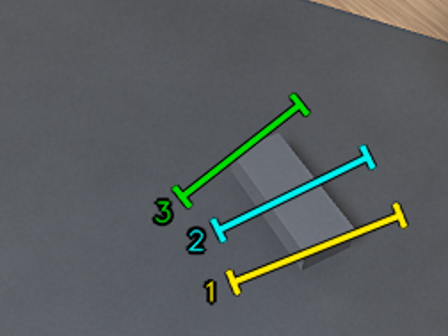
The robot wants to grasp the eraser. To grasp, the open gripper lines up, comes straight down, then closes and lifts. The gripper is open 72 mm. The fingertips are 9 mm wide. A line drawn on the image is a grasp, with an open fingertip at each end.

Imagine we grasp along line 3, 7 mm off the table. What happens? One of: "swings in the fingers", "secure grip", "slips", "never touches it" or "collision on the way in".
slips
